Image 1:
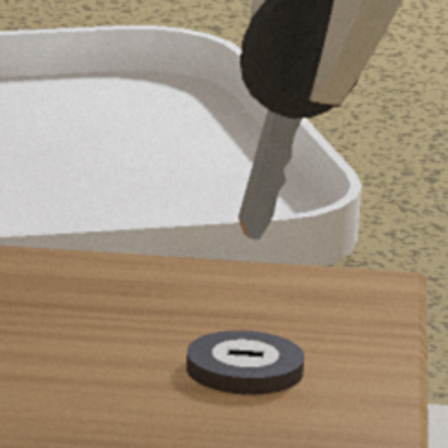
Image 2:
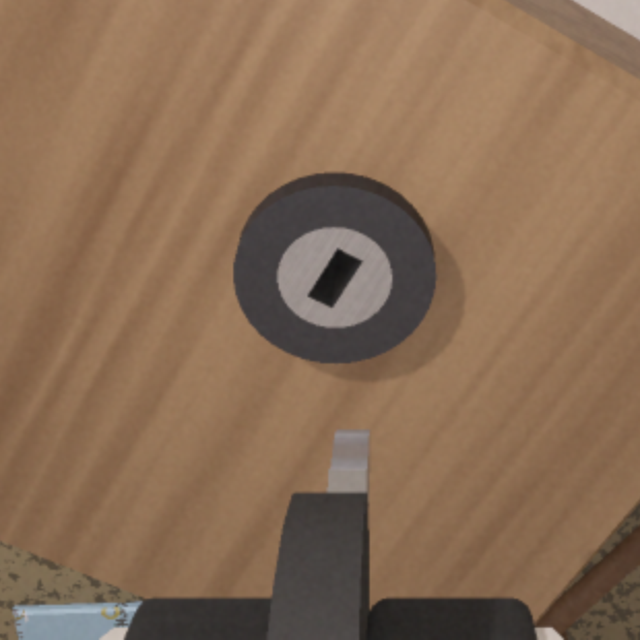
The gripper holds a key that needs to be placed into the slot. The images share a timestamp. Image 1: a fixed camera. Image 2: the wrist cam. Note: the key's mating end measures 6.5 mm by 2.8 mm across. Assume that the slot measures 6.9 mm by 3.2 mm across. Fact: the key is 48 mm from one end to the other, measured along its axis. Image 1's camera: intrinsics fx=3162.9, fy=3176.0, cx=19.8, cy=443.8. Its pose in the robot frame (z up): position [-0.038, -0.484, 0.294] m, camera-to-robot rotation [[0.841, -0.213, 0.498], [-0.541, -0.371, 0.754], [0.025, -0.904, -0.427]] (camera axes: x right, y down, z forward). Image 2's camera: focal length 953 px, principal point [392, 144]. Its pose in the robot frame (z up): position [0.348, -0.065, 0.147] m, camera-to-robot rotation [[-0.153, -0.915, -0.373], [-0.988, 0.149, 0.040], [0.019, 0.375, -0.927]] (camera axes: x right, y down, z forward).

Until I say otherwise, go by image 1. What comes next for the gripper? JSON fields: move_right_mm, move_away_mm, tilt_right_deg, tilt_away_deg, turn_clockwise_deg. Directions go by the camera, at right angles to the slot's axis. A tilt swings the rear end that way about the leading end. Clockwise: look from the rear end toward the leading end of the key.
{"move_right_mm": 0.2, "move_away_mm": 3.0, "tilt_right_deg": -12, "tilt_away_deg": -8, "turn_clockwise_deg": 30}
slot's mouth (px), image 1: [245, 353]
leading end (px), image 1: [251, 237]
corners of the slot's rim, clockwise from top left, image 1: [227, 348], [264, 351], [263, 358], [226, 355]
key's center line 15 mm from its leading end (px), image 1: [273, 159]
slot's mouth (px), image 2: [334, 278]
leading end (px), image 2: [354, 439]
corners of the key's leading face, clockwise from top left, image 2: [338, 429], [370, 429], [370, 450], [338, 450]
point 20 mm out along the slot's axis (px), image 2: [326, 391]
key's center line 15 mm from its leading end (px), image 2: [345, 533]
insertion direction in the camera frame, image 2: [-0.02, -0.37, 0.93]
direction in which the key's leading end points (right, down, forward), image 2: [0.00, -0.13, 0.99]
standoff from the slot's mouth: 2.5 cm
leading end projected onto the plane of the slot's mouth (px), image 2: [358, 291]
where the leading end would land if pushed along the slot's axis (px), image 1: [244, 359]
